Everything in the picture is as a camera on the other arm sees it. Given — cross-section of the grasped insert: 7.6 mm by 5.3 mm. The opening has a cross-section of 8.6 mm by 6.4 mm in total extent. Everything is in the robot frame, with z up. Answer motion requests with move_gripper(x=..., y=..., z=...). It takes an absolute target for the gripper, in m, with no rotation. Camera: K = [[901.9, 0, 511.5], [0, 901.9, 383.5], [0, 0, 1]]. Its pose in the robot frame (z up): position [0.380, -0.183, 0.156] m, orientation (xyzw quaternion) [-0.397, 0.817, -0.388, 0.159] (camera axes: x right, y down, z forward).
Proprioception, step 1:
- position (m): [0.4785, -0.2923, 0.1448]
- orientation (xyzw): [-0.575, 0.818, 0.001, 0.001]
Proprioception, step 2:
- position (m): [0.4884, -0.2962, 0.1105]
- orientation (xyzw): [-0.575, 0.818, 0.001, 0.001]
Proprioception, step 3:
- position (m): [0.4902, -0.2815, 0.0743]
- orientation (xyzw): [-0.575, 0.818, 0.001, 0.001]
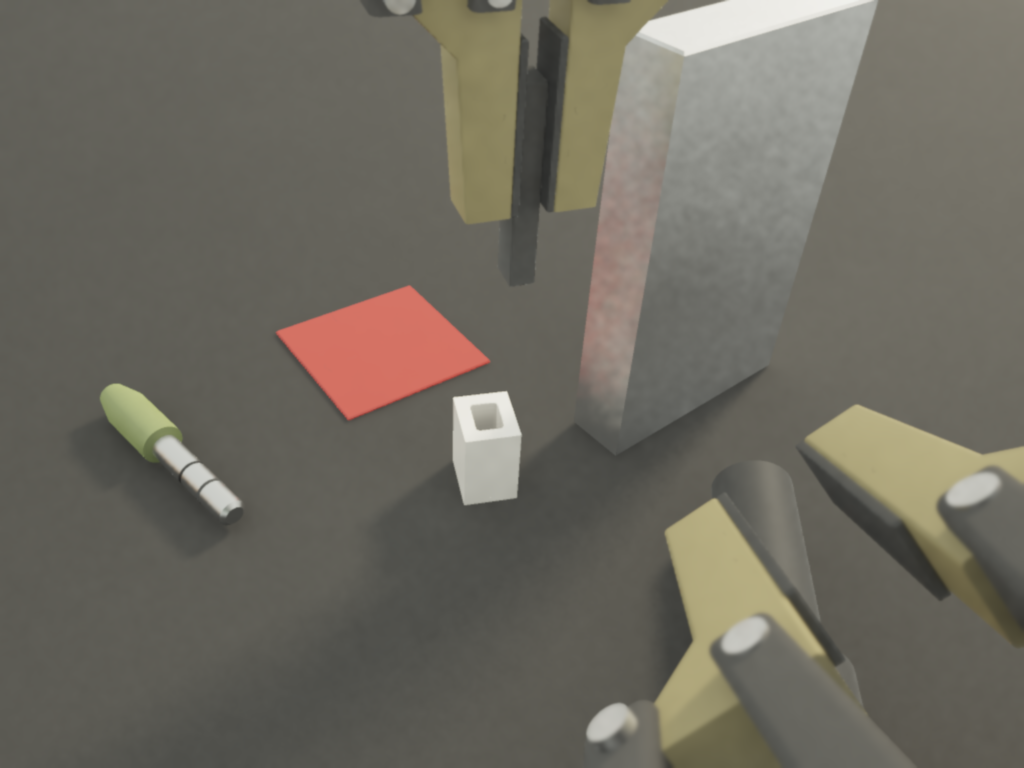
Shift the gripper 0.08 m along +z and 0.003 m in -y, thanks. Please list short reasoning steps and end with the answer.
Now at [0.4902, -0.2815, 0.0743]
Move by [0.0000, -0.0030, 0.0800]
x: 0.4902 + 0.0000 = 0.4902
y: -0.2815 - 0.0030 = -0.2845
z: 0.0743 + 0.0800 = 0.1543
=> move_gripper(x=0.4902, y=-0.2845, z=0.1543)
